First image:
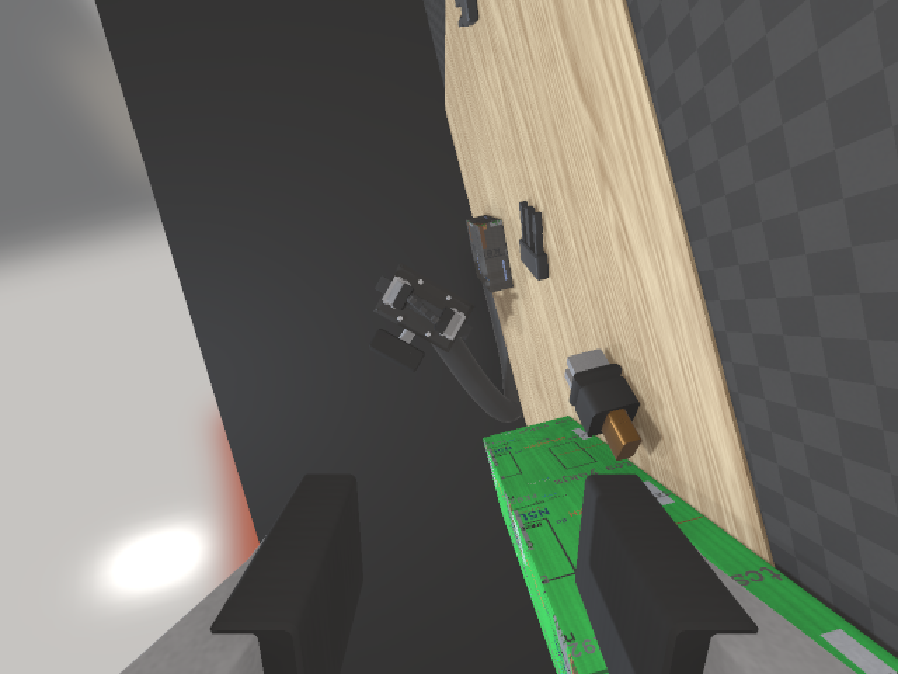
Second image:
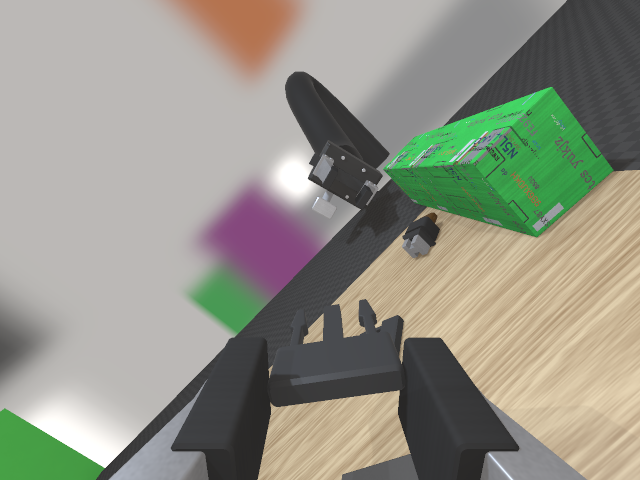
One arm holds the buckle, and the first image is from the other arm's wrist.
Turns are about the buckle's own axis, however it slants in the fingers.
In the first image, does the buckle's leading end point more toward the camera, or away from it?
Toward

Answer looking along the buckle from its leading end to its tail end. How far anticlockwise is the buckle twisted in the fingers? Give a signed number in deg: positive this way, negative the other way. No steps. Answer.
-11

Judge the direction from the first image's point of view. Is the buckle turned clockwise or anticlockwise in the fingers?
Clockwise
